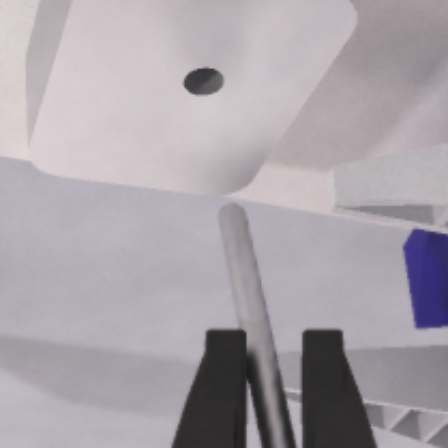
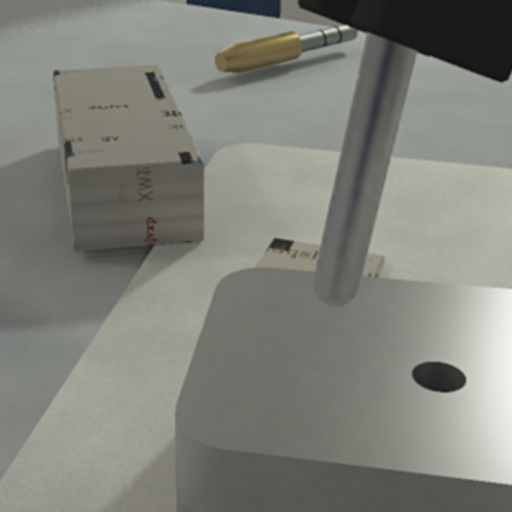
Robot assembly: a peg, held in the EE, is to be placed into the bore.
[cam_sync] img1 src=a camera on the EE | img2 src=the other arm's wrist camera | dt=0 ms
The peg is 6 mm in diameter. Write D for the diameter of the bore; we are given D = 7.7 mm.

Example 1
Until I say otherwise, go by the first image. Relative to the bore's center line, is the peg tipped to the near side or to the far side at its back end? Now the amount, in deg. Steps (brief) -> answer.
Tip at (230, 206)
50 mm back along its center line: (275, 429)
If it were straight, that would be at (261, 443)
The difference has a component of 10.3 px to the near side
At about 1.73 px/mm, that's 10.3 / 1.73 = 6.0 mm
Its back end leans asin(6.0 / 50) = 7° that way, so its tip points to the far side
Answer: Near side, 7°
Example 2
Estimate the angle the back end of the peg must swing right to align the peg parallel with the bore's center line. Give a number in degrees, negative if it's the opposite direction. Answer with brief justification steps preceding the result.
Tip at (230, 206)
50 mm back along its center line: (275, 429)
If it were straight, that would be at (261, 443)
The difference has a component of 14.7 px right
At about 5.69 px/mm, that's 14.7 / 5.69 = 2.6 mm
Its back end leans asin(2.6 / 50) = 3° that way, so its tip points left
Answer: -3
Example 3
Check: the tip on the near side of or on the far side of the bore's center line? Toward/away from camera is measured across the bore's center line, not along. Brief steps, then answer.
The first image: tip at (230, 206), bore at (203, 82)
The second image: tip at (331, 302), bore at (439, 376)
Let g be the gap along the axis, d the offset away from the first image's camera, and s the offset to the right in the first image
s ≈ 1.8 mm
In the first image it looks 24.3 mm out along the axis: 0.77 g + 0.64 d = 24.3
In the second image it looks 7.3 mm out along the axis: 0.83 g - 0.29 d - 0.48 s = 7.3
Solving: g = 16.3 mm, d = 18.4 mm
Answer: Far side
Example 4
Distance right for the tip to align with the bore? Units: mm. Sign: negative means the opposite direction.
-1.8
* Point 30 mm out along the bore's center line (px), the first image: (221, 217)
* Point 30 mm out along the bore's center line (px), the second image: (465, 187)
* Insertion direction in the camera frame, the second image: [0.00, 0.88, 0.48]
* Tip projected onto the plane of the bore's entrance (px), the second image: (323, 403)
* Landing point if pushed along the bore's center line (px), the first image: (221, 139)
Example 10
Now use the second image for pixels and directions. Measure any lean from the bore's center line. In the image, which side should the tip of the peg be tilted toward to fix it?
Right
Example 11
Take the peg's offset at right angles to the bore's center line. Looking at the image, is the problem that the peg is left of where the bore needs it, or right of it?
It's left of it.
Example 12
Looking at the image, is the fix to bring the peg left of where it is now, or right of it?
The fix is to bring it right.
